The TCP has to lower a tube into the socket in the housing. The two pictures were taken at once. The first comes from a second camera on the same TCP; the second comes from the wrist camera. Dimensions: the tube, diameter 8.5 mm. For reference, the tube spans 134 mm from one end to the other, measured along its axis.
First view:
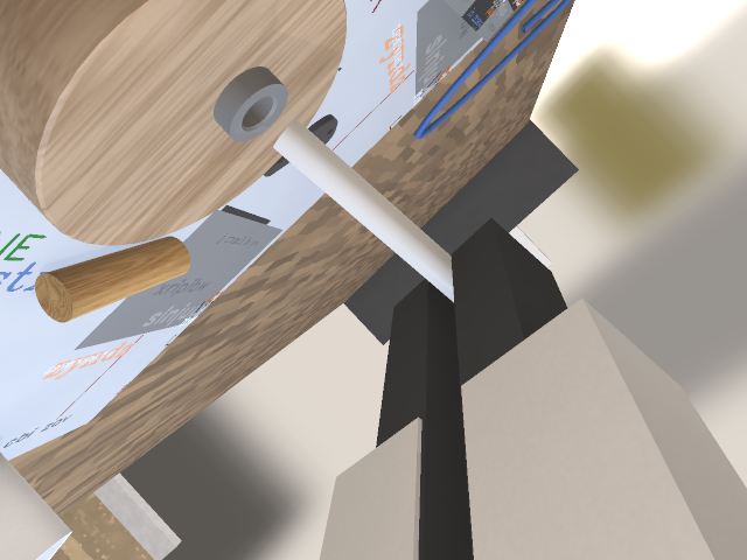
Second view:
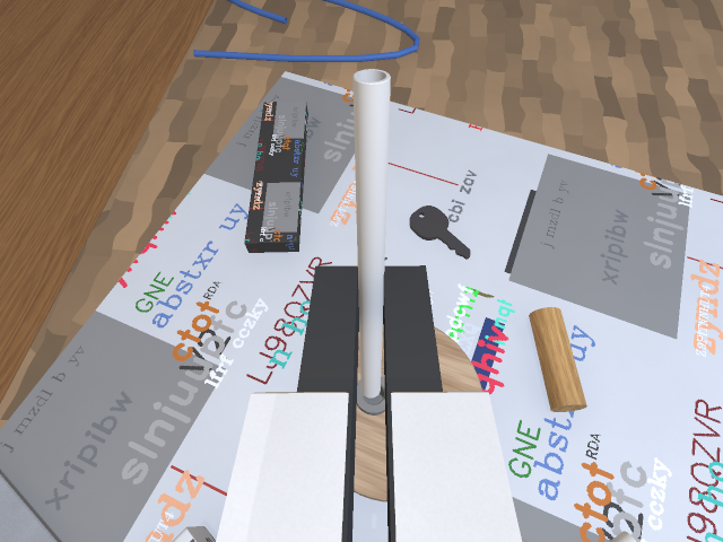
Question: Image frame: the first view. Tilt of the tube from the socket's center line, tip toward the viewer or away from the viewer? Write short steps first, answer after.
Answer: If it were straight, the tube would be seen about 68° from end-on
It's seen about 83° from end-on
Its back end leans 83 - 68 = 15° away from the viewer, so its tip points toward the viewer
Answer: toward

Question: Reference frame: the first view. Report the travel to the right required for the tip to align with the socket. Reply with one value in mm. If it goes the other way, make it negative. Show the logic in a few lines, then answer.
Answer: Tip at (285, 133), socket at (259, 114)
Gap along the axis ≈ 7.8 mm
Pushed straight in, it lands at (262, 109)
Its miss has a component of 4.8 px to the right
Scale that way ≈ 4.3 px/mm
Offset = 4.8 / 4.3 = 1.1 mm
Answer: -1.1

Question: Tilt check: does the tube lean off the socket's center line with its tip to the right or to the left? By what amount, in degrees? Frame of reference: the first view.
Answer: 6° left

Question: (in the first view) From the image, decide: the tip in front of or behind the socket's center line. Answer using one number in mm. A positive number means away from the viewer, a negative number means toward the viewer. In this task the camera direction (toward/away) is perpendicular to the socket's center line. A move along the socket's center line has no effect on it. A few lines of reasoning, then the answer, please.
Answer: The first view: tip at (285, 133), socket at (259, 114)
The second view: tip at (370, 389), socket at (373, 393)
Let g be the gap along the axis, d the offset away from the first view's camera, and s the offset to the right in the first view
s ≈ 1.1 mm
In the first view it looks 6.7 mm out along the axis: 0.9 g + 0.43 d = 6.7
In the second view it looks 1.7 mm out along the axis: 0.24 g + 0.89 d + 0.4 s = 1.7
Solving: g = 7.8 mm, d = -0.7 mm
Answer: -0.7

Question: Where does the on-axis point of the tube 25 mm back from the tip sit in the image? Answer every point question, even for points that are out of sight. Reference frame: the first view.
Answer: (366, 204)

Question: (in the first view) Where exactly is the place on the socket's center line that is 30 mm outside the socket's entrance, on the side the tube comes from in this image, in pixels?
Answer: (347, 206)

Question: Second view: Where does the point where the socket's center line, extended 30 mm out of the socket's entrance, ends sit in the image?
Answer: (373, 374)

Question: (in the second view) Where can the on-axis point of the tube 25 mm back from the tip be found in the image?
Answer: (370, 356)

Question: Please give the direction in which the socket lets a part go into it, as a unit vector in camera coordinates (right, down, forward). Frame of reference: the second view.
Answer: [0.01, 0.49, 0.87]

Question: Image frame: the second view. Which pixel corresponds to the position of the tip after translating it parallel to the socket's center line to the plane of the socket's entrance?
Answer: (370, 393)

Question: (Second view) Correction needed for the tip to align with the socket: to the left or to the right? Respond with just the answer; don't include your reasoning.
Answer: right

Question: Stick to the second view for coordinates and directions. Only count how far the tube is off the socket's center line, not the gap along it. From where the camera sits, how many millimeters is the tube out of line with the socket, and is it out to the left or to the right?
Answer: 1.3 mm, to the left
